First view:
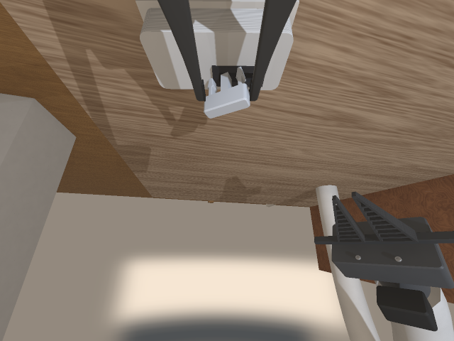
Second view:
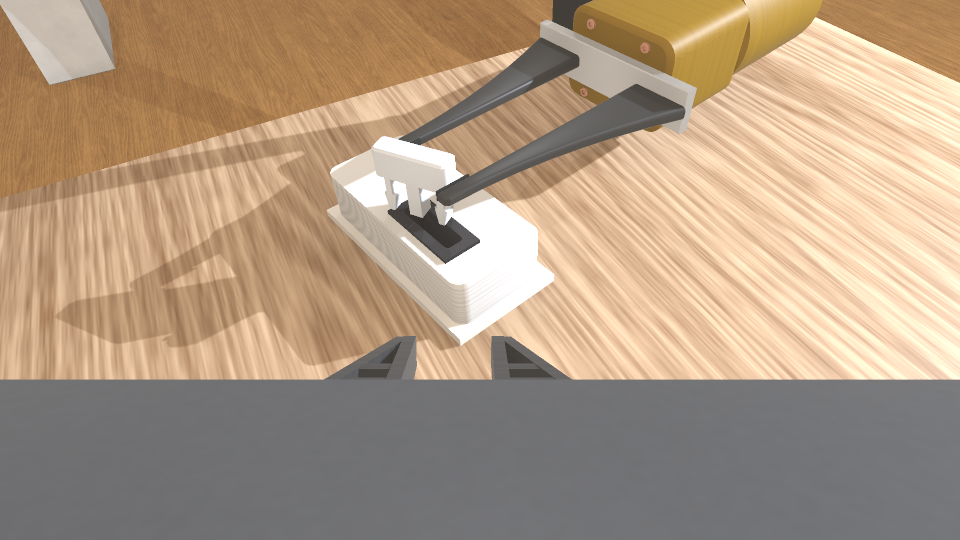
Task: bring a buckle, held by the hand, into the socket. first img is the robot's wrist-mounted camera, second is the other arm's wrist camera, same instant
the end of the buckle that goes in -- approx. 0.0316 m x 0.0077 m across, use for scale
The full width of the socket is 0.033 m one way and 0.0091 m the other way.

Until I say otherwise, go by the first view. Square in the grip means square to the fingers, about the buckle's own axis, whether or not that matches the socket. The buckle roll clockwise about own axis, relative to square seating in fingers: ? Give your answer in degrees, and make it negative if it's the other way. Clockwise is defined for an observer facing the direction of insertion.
-24
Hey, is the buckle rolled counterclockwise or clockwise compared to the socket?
counterclockwise
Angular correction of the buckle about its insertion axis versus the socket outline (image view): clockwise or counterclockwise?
clockwise
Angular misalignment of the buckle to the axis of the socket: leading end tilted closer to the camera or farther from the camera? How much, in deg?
0 deg
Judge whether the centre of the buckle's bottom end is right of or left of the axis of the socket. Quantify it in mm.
left, 10.1 mm
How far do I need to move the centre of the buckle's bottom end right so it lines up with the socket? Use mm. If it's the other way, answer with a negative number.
10.1
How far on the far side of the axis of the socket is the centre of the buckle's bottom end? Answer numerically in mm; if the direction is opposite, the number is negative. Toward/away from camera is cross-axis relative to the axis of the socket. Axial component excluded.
-1.4
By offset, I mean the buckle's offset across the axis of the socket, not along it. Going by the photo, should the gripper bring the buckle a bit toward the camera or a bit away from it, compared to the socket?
A bit away from the camera, 1.4 mm.
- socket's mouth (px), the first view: (238, 77)
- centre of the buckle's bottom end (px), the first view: (226, 76)
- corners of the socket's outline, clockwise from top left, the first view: (218, 72), (259, 73), (257, 82), (218, 81)
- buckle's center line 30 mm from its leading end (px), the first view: (226, 106)
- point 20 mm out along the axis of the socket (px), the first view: (238, 96)
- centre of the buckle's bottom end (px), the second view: (420, 211)
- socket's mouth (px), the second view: (432, 224)
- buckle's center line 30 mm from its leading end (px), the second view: (413, 157)
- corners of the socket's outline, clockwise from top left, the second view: (402, 211), (418, 202), (464, 239), (447, 249)
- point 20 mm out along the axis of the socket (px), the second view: (427, 188)
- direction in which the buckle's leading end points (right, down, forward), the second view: [0.04, 0.69, 0.72]
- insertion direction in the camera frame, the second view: [0.05, 0.70, 0.72]
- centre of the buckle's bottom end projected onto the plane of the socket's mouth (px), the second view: (420, 212)
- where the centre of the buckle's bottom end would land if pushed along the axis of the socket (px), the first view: (226, 76)
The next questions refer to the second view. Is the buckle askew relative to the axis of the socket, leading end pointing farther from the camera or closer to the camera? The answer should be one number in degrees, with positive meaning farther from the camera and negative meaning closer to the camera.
1
